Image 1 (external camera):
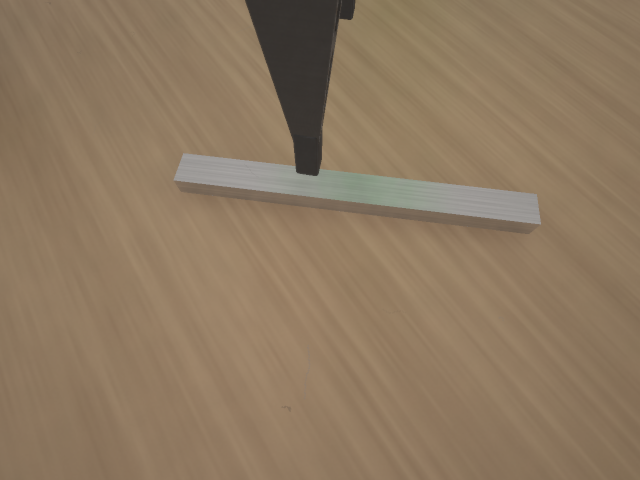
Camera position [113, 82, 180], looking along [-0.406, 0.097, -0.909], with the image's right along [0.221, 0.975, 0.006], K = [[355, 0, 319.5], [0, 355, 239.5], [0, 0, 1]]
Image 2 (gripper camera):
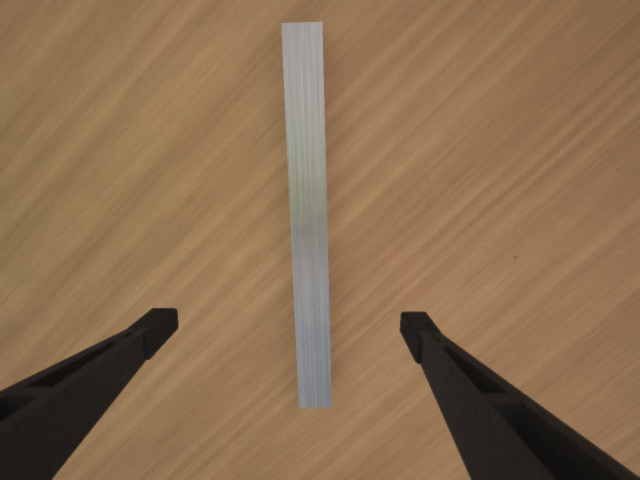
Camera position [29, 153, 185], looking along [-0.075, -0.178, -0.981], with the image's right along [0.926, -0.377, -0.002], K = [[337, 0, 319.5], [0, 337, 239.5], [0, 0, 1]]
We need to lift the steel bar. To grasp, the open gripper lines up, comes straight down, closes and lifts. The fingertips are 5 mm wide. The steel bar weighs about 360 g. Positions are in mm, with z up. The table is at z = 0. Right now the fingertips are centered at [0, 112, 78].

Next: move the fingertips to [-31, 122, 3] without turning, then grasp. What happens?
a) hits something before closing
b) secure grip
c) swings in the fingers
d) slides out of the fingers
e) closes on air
a
